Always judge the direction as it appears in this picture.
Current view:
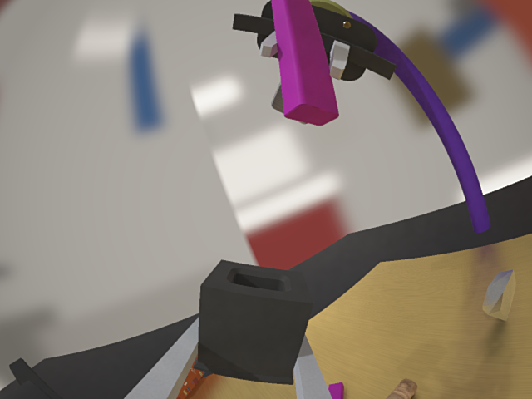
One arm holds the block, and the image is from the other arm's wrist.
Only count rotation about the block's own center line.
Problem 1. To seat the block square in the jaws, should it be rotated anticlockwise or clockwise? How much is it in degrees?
anticlockwise, 28°
